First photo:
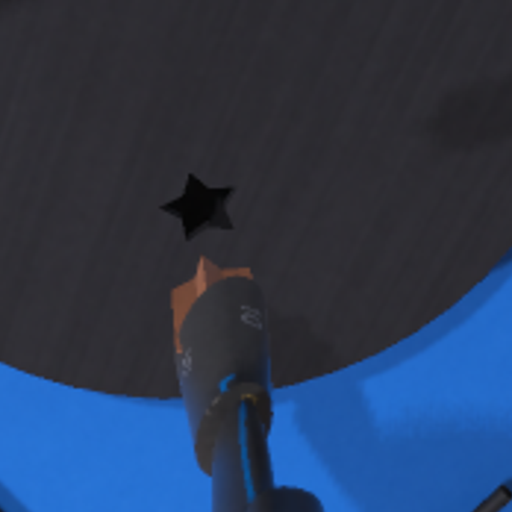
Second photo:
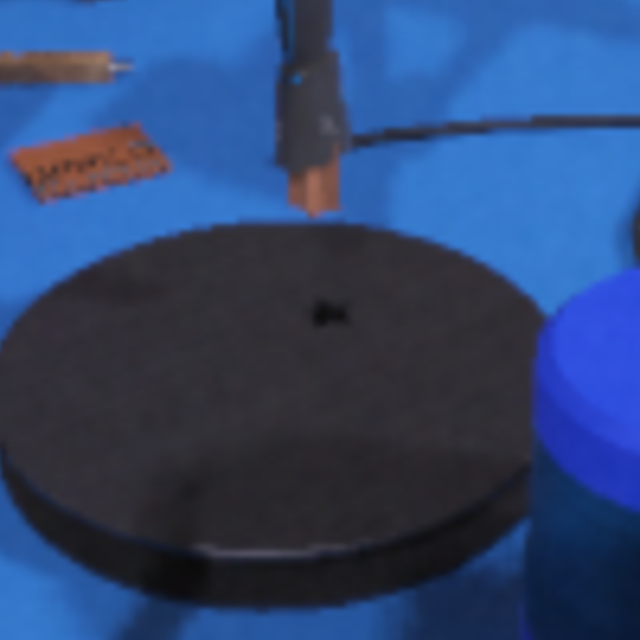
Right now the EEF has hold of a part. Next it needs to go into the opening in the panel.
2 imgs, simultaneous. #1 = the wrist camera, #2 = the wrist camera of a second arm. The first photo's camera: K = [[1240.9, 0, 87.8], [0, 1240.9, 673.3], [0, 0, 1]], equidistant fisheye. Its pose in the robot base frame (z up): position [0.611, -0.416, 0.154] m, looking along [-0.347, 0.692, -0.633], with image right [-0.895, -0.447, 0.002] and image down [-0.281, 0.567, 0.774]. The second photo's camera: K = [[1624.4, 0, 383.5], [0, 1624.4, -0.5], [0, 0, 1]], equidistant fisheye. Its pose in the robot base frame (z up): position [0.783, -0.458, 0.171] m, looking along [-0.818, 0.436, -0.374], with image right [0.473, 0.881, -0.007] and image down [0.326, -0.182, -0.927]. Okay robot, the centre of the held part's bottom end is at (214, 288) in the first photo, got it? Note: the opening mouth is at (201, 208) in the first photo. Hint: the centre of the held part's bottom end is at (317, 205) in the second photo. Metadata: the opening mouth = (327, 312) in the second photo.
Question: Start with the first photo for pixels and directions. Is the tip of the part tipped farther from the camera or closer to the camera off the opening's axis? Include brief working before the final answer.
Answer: If it were straight, the part would be seen about 33° from end-on
It's seen about 29° from end-on
Its back end leans 33 - 29 = 4° closer to the camera, so its tip points farther from the camera
Final answer: farther

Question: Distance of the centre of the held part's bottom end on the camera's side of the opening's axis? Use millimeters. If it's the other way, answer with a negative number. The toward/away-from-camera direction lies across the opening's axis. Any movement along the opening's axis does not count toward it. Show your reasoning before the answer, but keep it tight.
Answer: The first photo: tip at (214, 288), opening at (201, 208)
The second photo: tip at (317, 205), opening at (327, 312)
Let g be the gap along the axis, d the offset away from the first photo's camera, and s the offset to the right in the first photo
s ≈ 0.1 mm
In the first photo it looks 9.3 mm out along the axis: 0.49 g + 0.87 d = 9.3
In the second photo it looks 18.4 mm out along the axis: 0.84 g + 0.48 d + 0.25 s = 18.4
Solving: g = 23.2 mm, d = -2.4 mm
Final answer: 2.4

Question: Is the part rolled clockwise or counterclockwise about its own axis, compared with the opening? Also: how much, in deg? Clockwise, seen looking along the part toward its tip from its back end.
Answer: counterclockwise, 2 degrees

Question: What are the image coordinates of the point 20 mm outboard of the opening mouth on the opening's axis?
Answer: (214, 291)

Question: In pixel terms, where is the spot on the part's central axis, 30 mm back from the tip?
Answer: (235, 444)

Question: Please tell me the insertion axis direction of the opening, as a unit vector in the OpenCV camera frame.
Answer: [0.00, -0.77, 0.63]

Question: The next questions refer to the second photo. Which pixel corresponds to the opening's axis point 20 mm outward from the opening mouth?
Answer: (325, 215)

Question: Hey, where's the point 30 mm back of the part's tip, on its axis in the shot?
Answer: (307, 49)

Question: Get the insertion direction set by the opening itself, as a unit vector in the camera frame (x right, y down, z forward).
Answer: [0.01, 0.93, 0.37]

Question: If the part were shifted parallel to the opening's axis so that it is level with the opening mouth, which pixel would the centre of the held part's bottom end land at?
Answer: (321, 319)

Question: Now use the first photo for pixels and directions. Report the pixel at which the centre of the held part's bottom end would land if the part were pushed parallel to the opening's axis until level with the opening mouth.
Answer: (199, 190)
